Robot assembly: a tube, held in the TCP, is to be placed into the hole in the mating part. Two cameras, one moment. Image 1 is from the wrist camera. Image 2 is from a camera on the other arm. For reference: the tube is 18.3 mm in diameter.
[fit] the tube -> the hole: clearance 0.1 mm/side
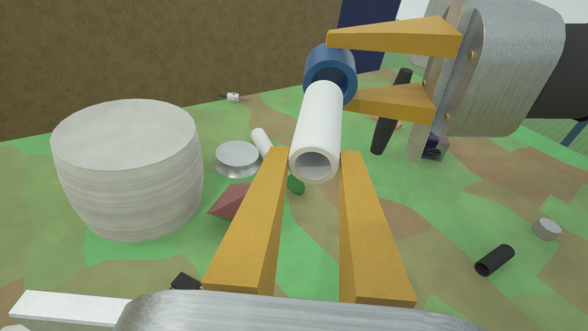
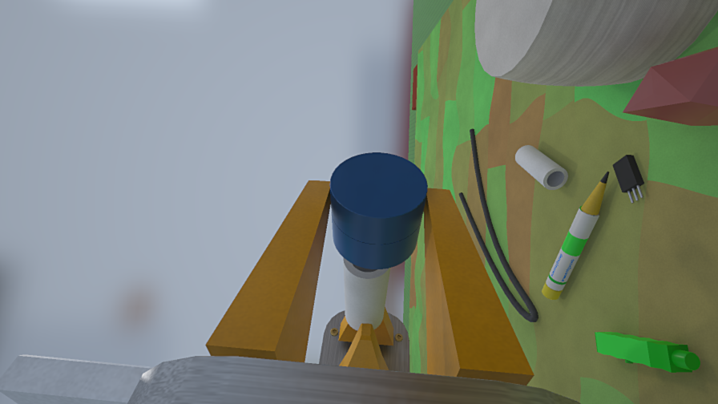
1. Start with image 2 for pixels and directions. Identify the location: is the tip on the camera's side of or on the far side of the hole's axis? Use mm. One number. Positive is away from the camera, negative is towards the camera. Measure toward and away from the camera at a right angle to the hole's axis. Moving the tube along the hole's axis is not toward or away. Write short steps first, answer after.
Image 2: tip at (367, 257), hole at (374, 234)
Image 1: tip at (323, 98), hole at (329, 86)
Let g be the gap along the axis, d the offset away from image 2's camera, and s the offset to the right in image 2
s ≈ -2.2 mm
In image 2 it looks 8.6 mm out along the axis: 0.64 g - 0.77 d - 0.01 s = 8.6
In image 1 it looks -2.9 mm across the axis (right is positive): -1.0 d - 0.09 s = -2.9
Solving: g = 17.1 mm, d = 3.1 mm
=> 3.1

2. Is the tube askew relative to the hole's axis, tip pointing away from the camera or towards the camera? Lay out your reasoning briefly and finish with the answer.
Tip at (367, 257)
30 mm back along its center line: (365, 294)
If it were straight, that would be at (365, 298)
The difference has a component of 3.8 px away from the camera
At about 2.04 px/mm, that's 3.8 / 2.04 = 1.9 mm
Its tail end leans asin(1.9 / 30) = 4° that way, so its tip points towards the camera
=> Towards
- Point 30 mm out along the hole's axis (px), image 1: (329, 117)
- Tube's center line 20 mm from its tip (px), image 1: (319, 121)
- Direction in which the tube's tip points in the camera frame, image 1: [0.15, -0.65, 0.74]
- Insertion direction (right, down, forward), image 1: [0.09, -0.66, 0.75]
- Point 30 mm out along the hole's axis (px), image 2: (371, 283)
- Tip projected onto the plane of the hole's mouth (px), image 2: (369, 227)
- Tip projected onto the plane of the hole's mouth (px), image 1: (324, 82)

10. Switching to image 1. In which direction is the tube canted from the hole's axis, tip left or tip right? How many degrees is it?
4° right

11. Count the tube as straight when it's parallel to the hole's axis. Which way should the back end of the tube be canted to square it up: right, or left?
It should be canted right.
